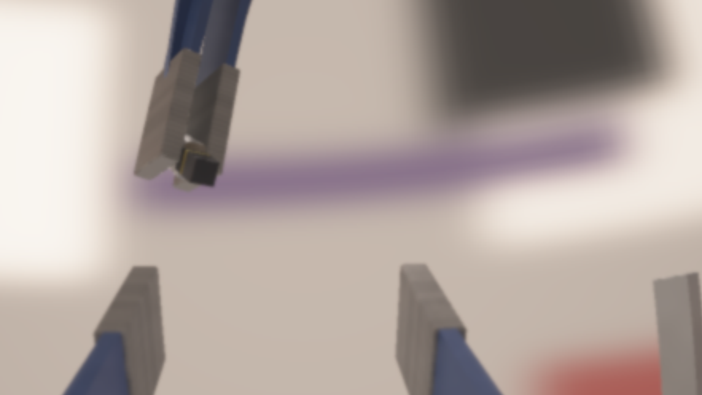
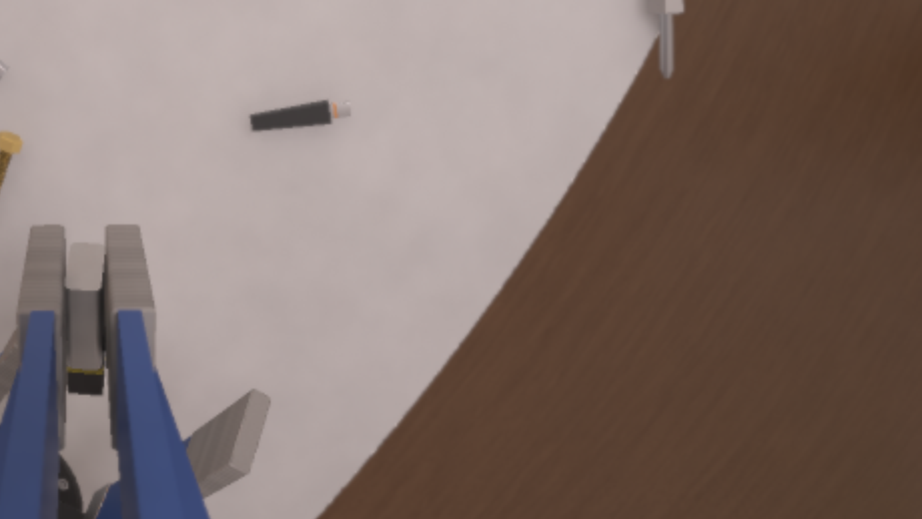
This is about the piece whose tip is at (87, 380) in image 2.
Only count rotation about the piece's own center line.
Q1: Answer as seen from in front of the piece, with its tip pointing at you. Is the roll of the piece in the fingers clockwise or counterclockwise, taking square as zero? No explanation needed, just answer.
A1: Counterclockwise

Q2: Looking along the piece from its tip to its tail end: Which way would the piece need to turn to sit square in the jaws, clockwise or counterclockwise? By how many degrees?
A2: Clockwise, 6 degrees
